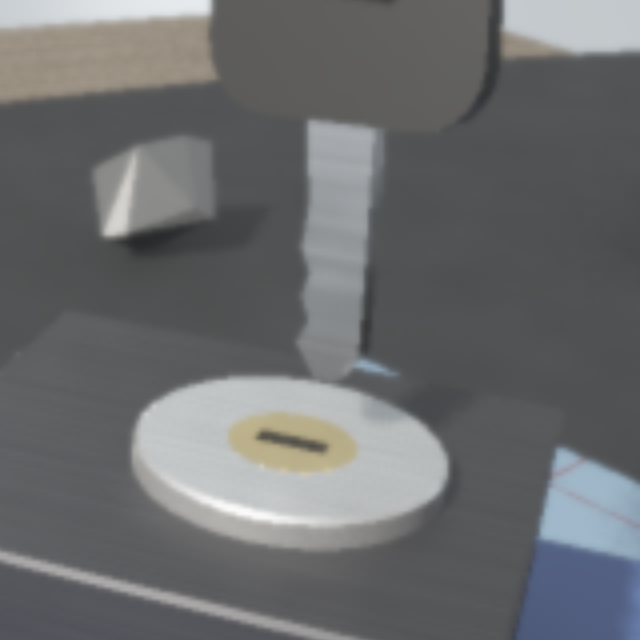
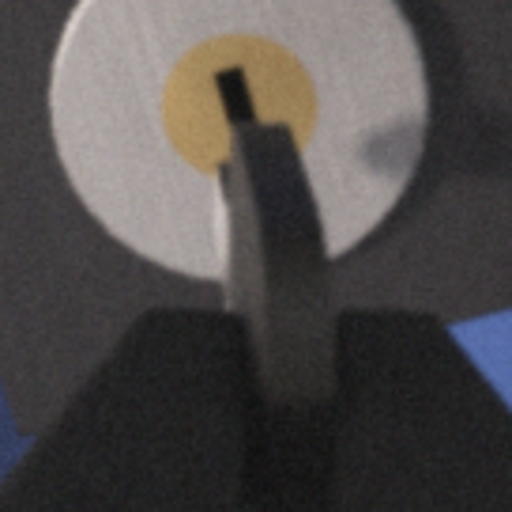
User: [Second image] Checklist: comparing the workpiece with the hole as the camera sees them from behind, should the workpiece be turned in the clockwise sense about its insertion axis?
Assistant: No
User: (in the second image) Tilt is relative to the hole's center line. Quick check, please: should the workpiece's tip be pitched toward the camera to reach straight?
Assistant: Yes
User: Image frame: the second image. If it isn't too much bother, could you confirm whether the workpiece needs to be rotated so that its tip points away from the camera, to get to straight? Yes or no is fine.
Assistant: No
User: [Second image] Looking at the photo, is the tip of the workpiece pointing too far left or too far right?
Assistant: It's pointing too far left.
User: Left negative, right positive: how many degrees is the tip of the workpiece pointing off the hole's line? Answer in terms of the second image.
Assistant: -5°
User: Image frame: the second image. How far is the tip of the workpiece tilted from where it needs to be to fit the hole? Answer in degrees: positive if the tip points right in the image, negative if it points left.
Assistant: -5°
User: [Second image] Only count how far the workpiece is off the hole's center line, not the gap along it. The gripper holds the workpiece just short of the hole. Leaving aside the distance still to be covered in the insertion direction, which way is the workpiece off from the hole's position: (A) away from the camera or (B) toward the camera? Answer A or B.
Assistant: A
